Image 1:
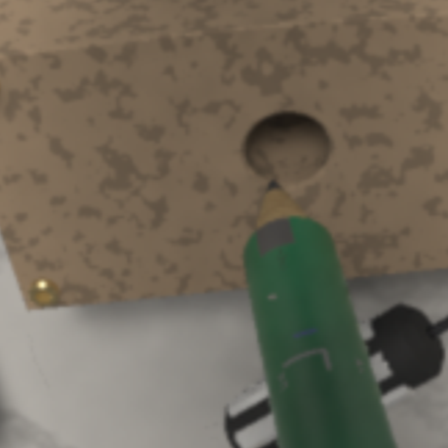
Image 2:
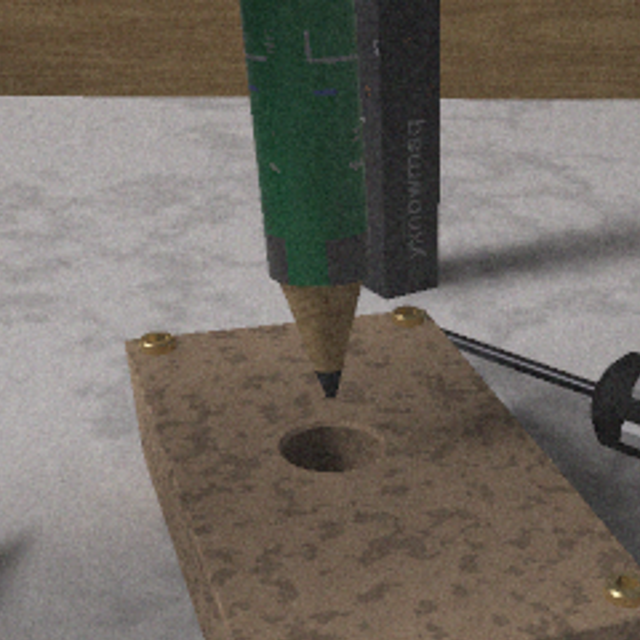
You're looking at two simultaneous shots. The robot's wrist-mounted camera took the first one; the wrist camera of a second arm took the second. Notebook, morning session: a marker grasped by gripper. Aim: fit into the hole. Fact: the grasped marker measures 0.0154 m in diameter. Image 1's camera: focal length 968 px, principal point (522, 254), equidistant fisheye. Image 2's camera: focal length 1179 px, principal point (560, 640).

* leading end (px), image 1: (272, 183)
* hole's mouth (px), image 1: (287, 151)
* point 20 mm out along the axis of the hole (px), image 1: (291, 217)
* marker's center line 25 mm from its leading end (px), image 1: (293, 274)
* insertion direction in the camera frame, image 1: [-0.23, -0.65, 0.73]
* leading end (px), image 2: (331, 397)
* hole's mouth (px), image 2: (332, 445)
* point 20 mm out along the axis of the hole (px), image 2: (326, 333)
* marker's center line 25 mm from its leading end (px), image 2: (317, 238)
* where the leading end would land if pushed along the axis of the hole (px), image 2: (334, 454)
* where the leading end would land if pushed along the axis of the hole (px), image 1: (271, 150)

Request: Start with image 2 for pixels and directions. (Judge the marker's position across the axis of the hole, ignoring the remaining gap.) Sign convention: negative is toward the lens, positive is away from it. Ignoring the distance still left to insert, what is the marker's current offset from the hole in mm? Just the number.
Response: -3.0

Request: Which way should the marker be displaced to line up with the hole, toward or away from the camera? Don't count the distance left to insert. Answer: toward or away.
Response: away

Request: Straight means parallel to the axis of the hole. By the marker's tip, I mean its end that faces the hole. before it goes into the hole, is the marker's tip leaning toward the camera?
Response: yes

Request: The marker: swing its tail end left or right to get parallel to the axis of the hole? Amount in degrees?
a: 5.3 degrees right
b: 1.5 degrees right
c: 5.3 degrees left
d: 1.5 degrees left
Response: b
